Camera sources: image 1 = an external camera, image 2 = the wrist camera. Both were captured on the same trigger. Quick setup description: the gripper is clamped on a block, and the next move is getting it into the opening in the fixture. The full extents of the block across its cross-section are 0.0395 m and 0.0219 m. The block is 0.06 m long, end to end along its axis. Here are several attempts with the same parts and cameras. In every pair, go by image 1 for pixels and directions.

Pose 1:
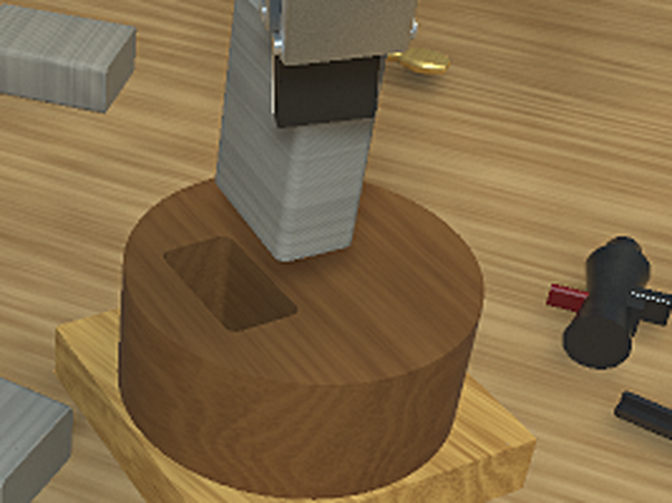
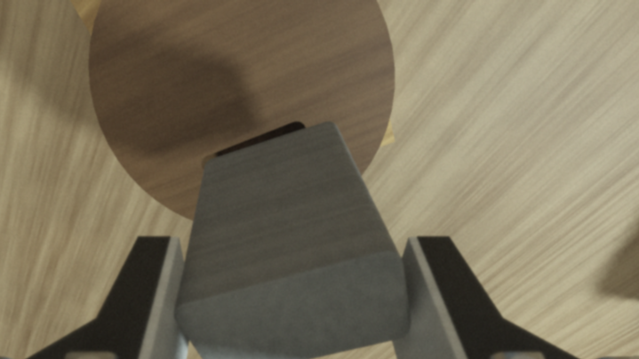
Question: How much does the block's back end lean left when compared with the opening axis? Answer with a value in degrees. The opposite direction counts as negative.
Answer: -1

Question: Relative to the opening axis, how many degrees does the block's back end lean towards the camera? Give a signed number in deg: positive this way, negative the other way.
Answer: 2

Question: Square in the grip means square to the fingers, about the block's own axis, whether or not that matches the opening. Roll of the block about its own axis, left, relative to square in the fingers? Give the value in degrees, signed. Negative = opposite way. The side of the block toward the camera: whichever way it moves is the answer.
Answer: -18

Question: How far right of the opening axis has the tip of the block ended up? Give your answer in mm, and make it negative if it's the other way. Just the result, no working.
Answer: 11.7

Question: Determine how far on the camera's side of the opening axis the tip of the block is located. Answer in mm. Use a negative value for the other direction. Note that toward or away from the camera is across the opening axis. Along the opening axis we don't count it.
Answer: 3.1
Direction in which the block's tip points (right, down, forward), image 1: [0.02, 0.74, 0.67]

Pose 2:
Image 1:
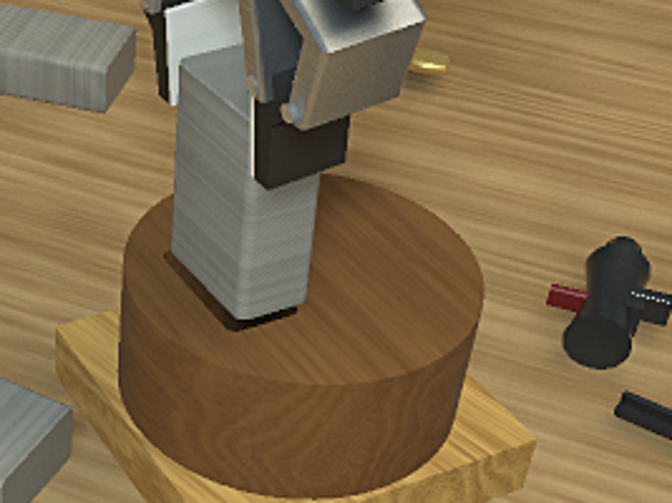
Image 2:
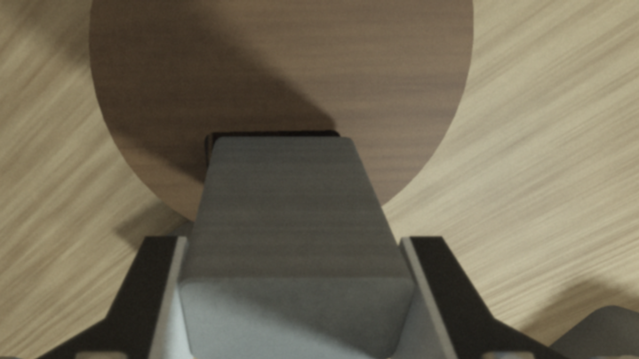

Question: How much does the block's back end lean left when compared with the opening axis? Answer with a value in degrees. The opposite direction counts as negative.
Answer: 2

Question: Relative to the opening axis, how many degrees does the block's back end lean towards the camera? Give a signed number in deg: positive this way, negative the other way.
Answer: -2

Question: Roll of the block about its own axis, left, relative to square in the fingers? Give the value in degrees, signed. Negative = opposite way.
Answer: 0

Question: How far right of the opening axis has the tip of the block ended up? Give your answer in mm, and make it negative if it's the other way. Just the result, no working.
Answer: 2.0

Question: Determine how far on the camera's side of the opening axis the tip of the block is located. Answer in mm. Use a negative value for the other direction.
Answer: 2.1
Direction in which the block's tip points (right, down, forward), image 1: [0.05, 0.79, 0.61]

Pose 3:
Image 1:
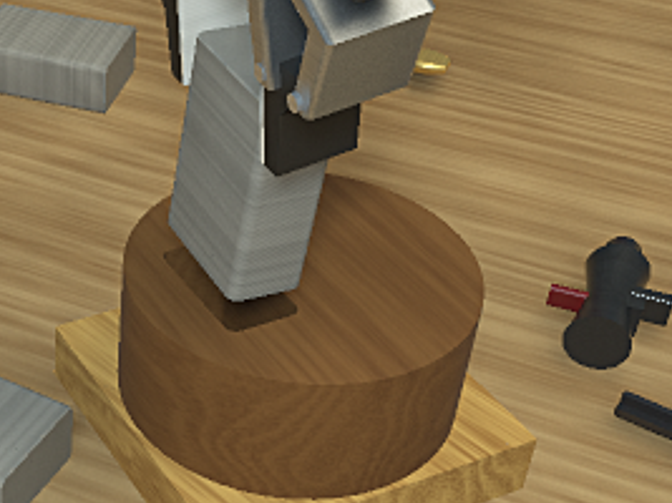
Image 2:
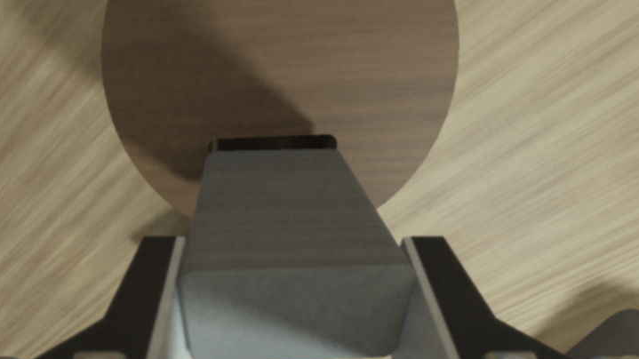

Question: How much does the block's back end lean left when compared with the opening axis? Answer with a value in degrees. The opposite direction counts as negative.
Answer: -4

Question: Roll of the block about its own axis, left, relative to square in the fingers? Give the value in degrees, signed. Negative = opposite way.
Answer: 0

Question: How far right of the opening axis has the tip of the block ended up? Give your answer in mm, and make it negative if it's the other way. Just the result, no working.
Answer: -0.1

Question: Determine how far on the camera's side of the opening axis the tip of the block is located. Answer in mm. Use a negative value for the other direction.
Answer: 0.1
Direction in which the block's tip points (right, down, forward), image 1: [-0.04, 0.76, 0.65]

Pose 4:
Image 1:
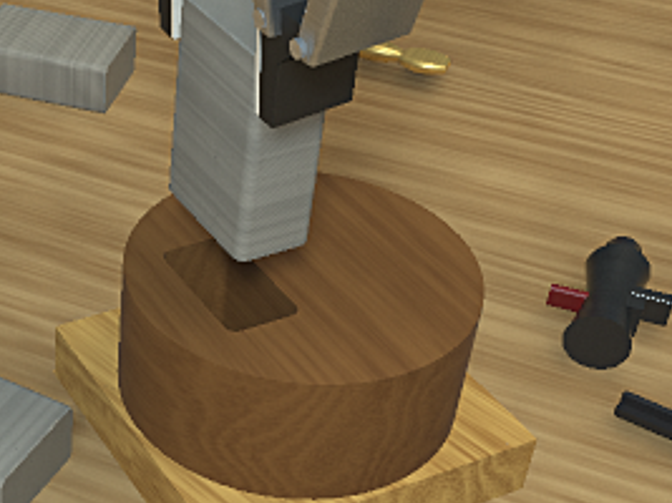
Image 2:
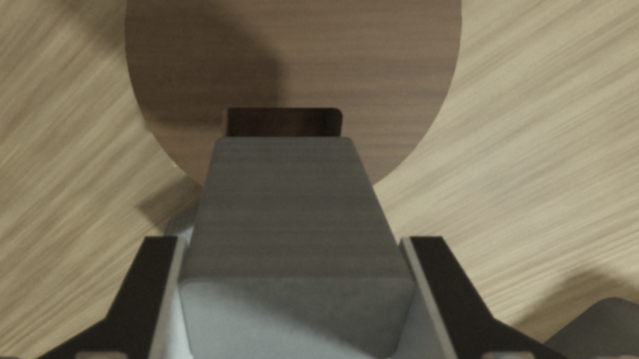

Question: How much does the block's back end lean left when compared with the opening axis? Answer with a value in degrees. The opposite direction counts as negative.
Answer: 0

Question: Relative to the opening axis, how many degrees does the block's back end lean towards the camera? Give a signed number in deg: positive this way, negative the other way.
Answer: 0

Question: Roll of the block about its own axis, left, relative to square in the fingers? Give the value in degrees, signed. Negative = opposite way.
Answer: 0

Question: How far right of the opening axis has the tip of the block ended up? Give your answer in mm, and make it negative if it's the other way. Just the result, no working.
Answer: 0.0

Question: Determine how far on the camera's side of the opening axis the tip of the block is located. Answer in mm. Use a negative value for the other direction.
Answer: 0.0
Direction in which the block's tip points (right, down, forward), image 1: [0.03, 0.76, 0.64]

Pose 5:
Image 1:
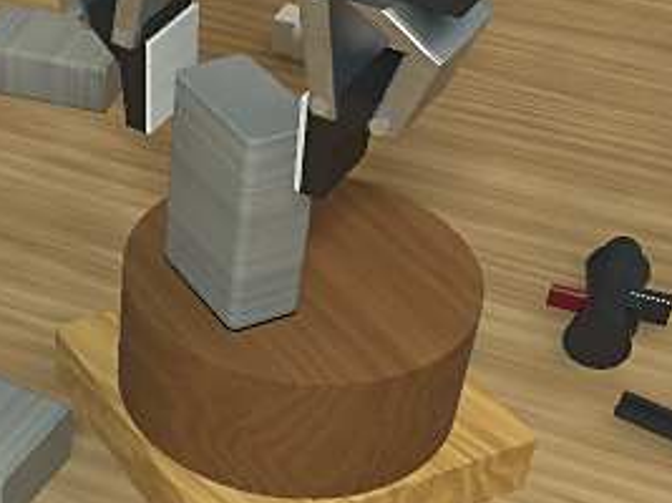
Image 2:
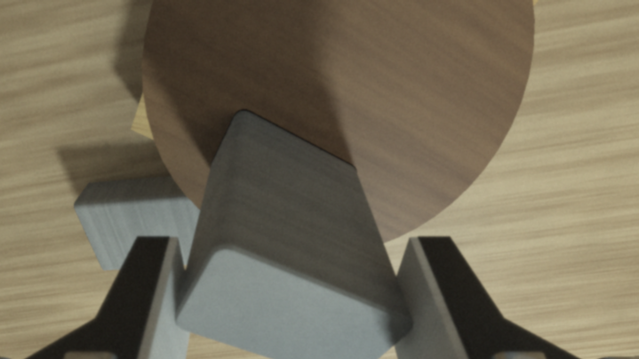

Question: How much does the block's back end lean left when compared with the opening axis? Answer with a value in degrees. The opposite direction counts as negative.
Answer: 0

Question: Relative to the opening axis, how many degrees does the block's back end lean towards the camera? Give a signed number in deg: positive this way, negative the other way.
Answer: 0

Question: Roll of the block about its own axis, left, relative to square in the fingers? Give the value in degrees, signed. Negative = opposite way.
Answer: 28

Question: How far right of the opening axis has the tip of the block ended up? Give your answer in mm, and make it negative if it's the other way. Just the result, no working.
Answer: 0.0

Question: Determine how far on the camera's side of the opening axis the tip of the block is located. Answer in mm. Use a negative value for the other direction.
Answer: -0.1
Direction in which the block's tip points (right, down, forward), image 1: [0.03, 0.76, 0.65]

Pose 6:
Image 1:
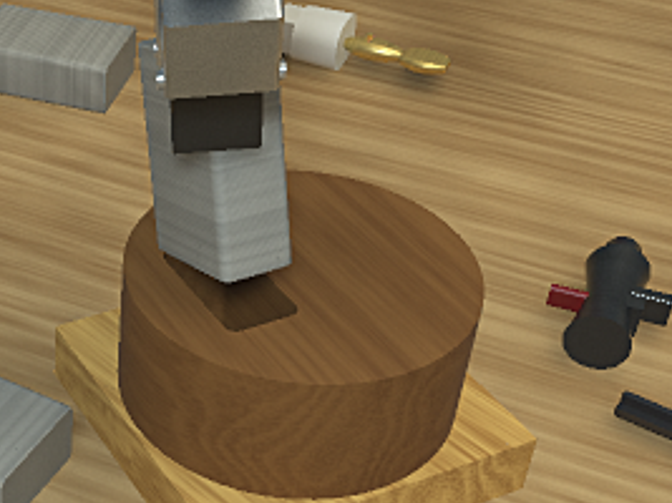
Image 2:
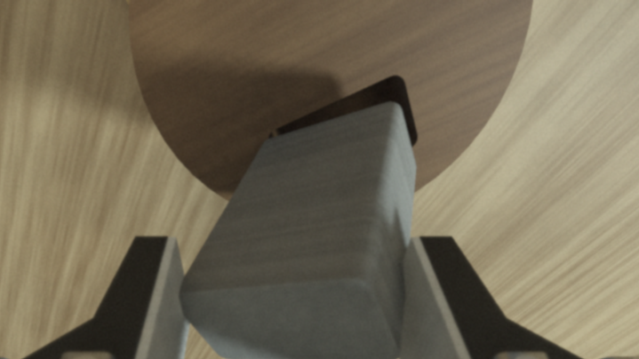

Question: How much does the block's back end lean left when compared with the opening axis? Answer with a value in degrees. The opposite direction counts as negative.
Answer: 10

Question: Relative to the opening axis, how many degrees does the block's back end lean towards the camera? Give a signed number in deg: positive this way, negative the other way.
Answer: -16

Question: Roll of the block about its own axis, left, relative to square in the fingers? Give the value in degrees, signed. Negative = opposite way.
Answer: -27

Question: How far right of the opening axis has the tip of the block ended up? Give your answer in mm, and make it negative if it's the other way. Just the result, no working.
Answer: -2.3

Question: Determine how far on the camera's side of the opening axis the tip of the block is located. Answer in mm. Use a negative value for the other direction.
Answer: -2.3
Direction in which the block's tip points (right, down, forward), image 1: [0.14, 0.92, 0.38]
